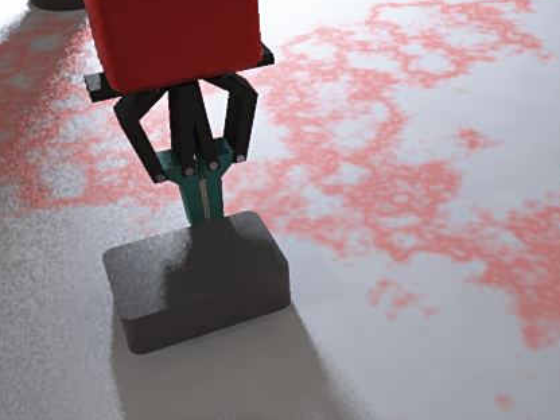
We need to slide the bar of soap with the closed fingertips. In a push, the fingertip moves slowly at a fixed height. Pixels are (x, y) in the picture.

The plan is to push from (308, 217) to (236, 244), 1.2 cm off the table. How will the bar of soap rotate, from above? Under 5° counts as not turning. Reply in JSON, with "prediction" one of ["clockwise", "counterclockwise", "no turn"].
{"prediction": "counterclockwise"}
